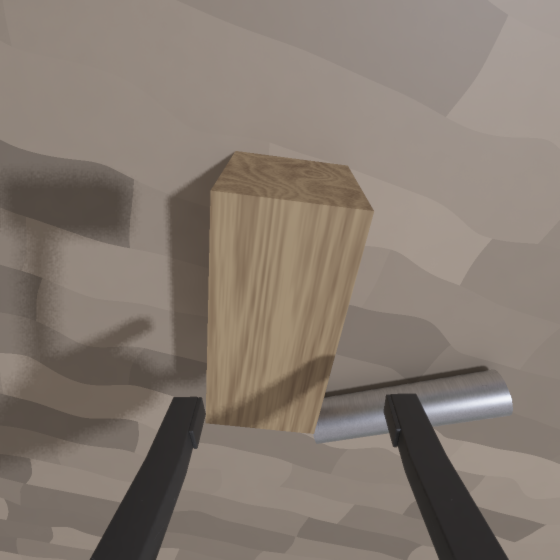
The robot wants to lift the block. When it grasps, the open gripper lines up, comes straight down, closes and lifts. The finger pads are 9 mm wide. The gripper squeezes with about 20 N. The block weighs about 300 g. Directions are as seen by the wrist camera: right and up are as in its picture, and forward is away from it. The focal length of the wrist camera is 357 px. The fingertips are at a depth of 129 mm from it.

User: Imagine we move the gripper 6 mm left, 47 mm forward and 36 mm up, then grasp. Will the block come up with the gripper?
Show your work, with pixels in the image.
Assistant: Open fingertips: [211, 300] and [343, 296]
Their height above the table: 44 mm
Way in: clear.
The fingers overlap it by 24 mm from their tips.
Width at the pads: 59 mm
Once gripped, the pads press on it about 10° from head-on.
Weight: about 300 g
Center of mass: [275, 296], 6 mm horizontally from the middle of where it's gripped
The pads can hold that.
Answer: Yes

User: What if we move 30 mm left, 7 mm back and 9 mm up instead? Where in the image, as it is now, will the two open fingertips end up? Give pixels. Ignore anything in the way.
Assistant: [111, 385] and [300, 382]

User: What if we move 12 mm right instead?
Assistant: [238, 405] and [418, 402]

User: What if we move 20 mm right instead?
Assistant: [260, 405] and [441, 402]

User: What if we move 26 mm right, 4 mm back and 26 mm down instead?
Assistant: [276, 483] and [463, 482]
